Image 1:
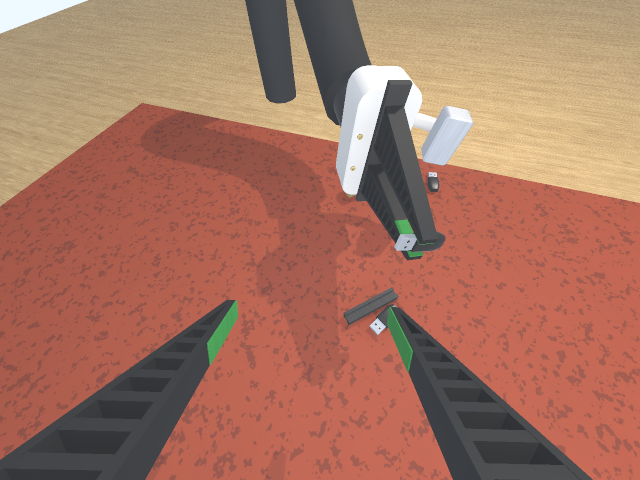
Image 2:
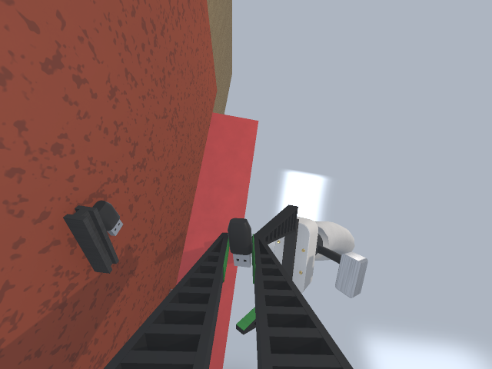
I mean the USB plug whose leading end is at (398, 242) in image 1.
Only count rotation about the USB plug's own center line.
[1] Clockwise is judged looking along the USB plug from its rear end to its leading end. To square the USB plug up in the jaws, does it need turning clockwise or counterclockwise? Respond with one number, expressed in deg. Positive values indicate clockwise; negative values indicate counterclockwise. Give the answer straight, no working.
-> -15
